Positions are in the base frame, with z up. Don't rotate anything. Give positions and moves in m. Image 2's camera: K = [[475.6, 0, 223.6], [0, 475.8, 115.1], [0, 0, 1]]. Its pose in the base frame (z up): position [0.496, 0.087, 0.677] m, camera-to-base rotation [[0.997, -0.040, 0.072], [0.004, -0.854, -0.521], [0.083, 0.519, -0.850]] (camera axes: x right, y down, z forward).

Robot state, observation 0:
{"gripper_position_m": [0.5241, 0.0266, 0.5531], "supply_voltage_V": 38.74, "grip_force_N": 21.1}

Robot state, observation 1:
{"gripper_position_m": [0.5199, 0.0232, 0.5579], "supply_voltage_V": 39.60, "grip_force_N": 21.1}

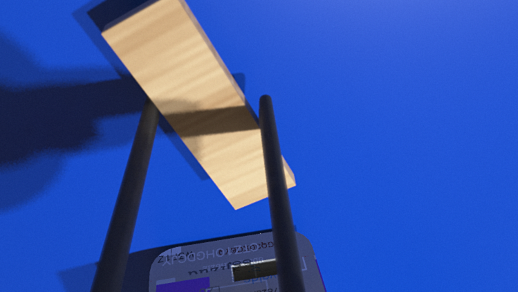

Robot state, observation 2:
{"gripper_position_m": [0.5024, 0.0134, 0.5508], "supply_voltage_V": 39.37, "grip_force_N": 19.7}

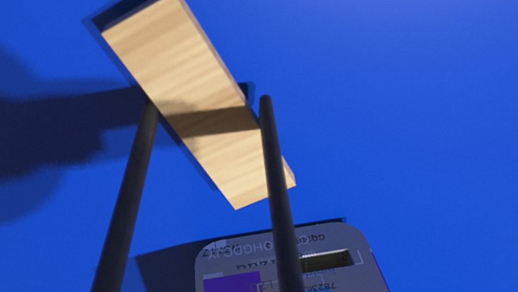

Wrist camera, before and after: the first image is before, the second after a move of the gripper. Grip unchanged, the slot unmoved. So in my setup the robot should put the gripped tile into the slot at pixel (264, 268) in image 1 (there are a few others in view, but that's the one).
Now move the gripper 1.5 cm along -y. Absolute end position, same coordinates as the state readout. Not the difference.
[0.5024, -0.0016, 0.5508]
